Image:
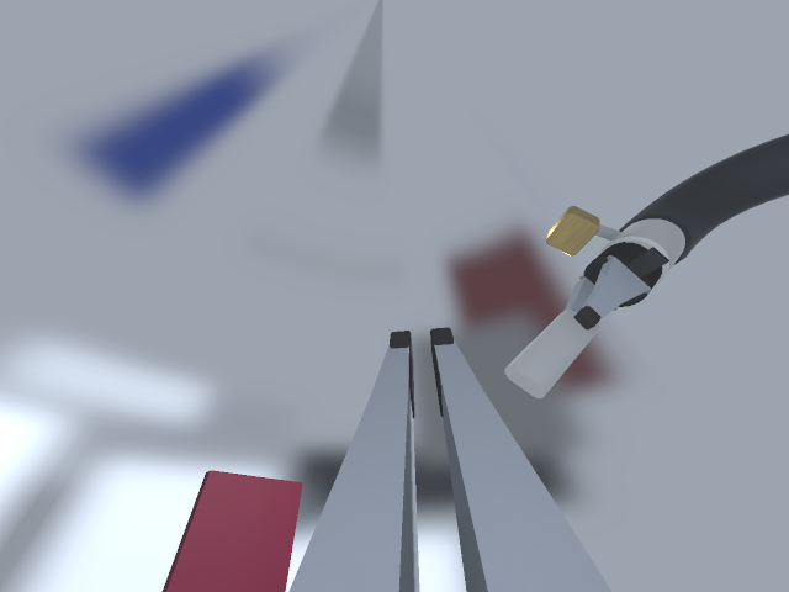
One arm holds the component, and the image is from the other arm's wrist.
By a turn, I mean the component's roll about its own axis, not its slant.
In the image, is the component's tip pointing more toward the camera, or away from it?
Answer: Toward

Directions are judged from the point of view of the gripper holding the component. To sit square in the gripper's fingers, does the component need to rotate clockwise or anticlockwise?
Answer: Anticlockwise

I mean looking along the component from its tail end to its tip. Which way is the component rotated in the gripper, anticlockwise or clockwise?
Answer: Clockwise
